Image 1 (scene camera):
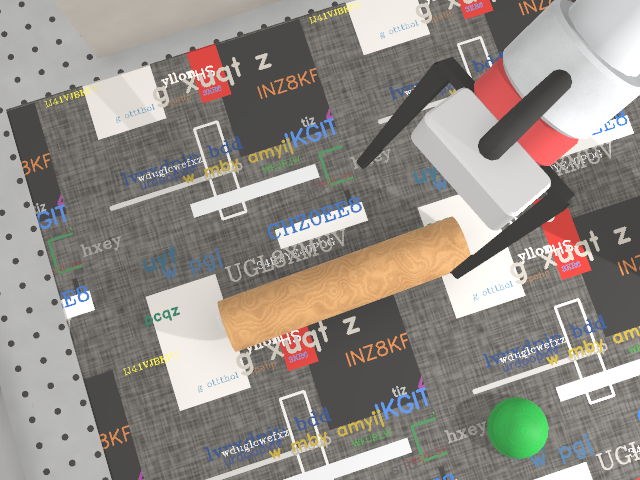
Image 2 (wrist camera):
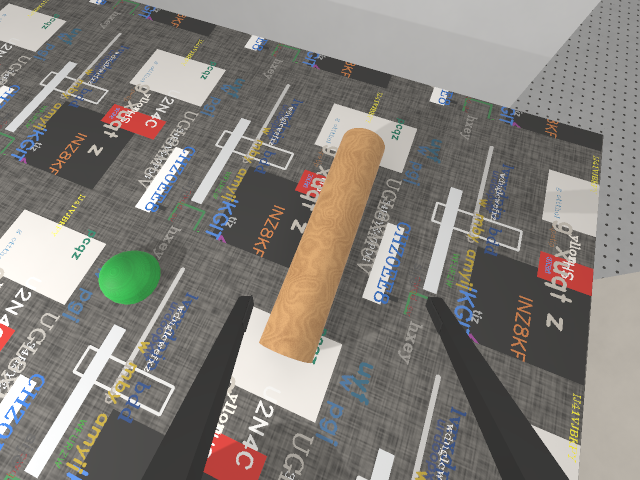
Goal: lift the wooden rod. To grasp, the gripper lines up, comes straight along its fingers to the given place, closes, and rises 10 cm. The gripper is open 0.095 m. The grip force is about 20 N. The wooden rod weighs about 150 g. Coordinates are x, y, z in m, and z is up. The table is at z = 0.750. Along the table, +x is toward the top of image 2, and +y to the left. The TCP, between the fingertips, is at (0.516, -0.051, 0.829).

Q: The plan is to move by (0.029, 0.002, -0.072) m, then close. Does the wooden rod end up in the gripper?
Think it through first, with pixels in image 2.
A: Open fingertips: (274, 273) and (387, 274)
Their height above the table: 0.007 m
Way in: clear.
The fingers overlap it by 0.057 m from their tips.
Width at the pads: 0.046 m
Once gripped, the pads press on it about 10° from head-on.
Weight: about 150 g
Center of mass: (329, 234)
The pads can hold that.
Answer: Yes
